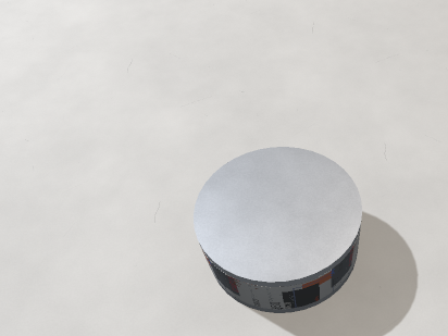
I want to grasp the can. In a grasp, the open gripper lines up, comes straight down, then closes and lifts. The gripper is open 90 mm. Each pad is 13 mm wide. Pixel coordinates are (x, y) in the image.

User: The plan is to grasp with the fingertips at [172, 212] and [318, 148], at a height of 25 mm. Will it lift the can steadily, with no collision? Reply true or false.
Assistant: false
